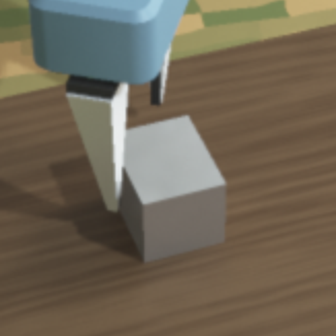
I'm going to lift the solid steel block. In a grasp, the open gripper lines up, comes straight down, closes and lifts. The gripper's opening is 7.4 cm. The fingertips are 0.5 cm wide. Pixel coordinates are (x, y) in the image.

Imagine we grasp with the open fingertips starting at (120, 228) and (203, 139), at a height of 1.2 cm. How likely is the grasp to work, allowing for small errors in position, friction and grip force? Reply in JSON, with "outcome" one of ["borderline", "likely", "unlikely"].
{"outcome": "borderline"}
